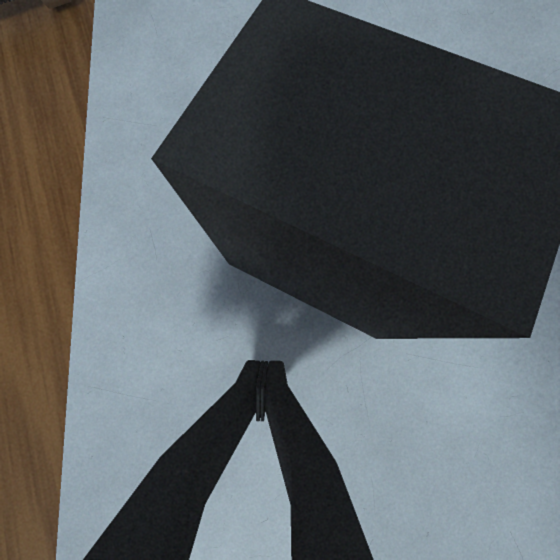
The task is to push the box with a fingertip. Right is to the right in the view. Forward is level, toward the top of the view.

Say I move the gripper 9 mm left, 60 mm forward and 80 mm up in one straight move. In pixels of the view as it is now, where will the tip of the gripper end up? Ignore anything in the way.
(215, 186)

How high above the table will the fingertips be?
90 mm

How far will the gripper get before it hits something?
About 72 mm

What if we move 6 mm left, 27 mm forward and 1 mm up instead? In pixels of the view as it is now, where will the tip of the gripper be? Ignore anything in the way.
(253, 321)
